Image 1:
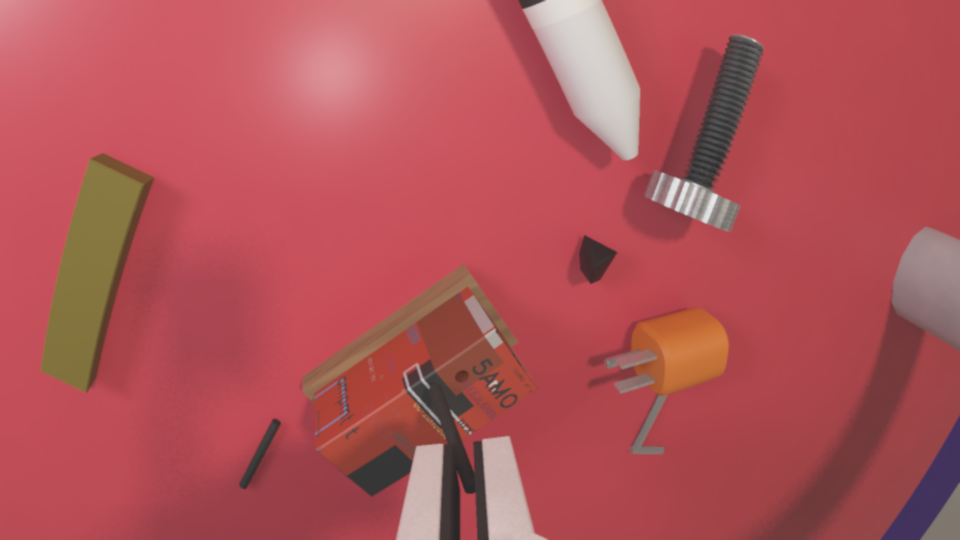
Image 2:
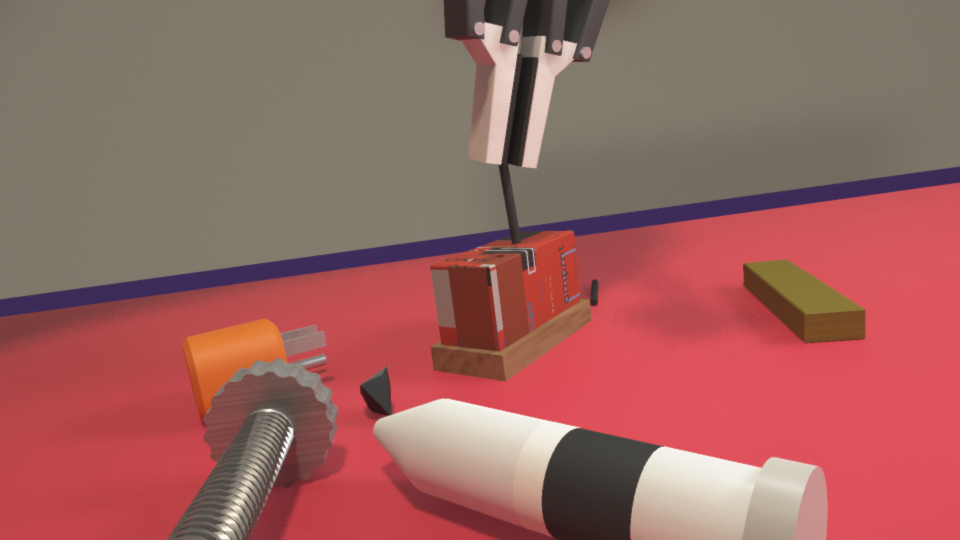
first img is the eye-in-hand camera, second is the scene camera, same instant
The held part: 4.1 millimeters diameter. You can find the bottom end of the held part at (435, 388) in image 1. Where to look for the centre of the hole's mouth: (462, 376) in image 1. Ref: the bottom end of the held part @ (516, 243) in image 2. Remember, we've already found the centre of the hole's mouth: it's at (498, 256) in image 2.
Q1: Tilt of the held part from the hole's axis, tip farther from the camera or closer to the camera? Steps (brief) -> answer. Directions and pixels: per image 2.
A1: If it were straight, the held part would be seen about 80° from end-on
It's seen about 84° from end-on
Its tail end leans 84 - 80 = 4° farther from the camera, so its tip points closer to the camera
Final answer: closer
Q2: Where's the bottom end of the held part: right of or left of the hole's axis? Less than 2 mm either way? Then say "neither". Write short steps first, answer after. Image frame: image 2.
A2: Tip at (516, 243), hole at (498, 256)
Gap along the axis ≈ 3.6 mm
Pushed straight in, it lands at (517, 252)
Its miss has a component of 19.7 px right
Scale that way ≈ 2.37 px/mm
Offset = 19.7 / 2.37 = 8.3 mm
Final answer: right
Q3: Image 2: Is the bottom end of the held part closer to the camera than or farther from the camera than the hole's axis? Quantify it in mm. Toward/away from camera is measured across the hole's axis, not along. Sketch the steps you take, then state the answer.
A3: Image 2: tip at (516, 243), hole at (498, 256)
Image 1: tip at (435, 388), hole at (462, 376)
Let g be the gap along the axis, d the offset away from image 2's camera, and s the offset to the right in image 2
s ≈ 8.3 mm
In image 2 it looks 4.4 mm out along the axis: 0.98 g + 0.2 d = 4.4
In image 1 it looks -9.2 mm across the axis (right is positive): -0.7 d - 0.72 s = -9.2
Solving: g = 3.5 mm, d = 4.6 mm
Final answer: farther, 4.6 mm
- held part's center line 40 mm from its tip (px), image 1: (469, 482)
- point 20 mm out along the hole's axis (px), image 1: (478, 412)
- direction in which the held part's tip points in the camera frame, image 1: [-0.28, -0.44, 0.85]
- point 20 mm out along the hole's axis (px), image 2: (492, 209)
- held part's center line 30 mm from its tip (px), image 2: (504, 173)
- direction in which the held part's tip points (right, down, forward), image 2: [0.18, 0.97, 0.13]
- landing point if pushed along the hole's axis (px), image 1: (433, 382)
